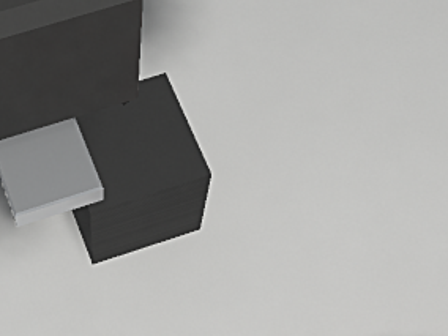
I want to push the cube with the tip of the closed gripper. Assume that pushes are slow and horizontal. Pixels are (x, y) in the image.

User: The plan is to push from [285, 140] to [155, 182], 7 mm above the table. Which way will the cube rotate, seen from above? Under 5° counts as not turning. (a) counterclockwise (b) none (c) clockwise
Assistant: b
